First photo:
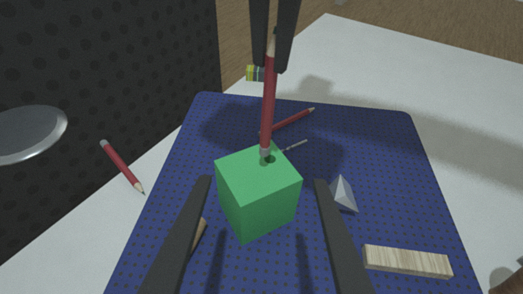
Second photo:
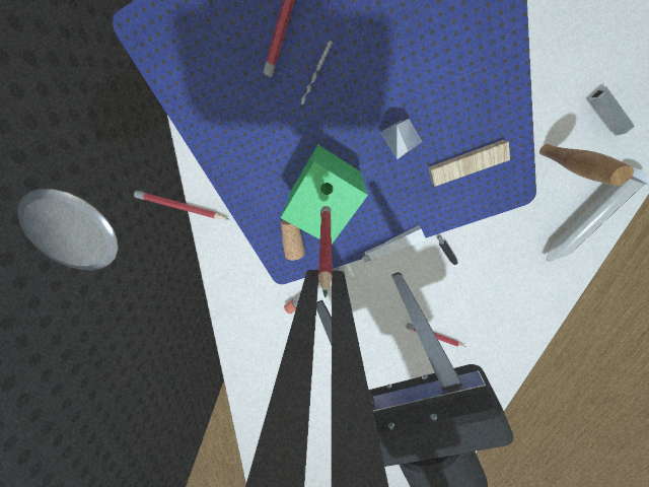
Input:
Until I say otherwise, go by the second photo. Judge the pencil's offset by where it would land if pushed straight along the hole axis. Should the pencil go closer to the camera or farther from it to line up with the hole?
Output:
Closer
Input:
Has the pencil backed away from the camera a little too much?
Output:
Yes
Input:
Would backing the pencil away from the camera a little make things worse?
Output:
Yes
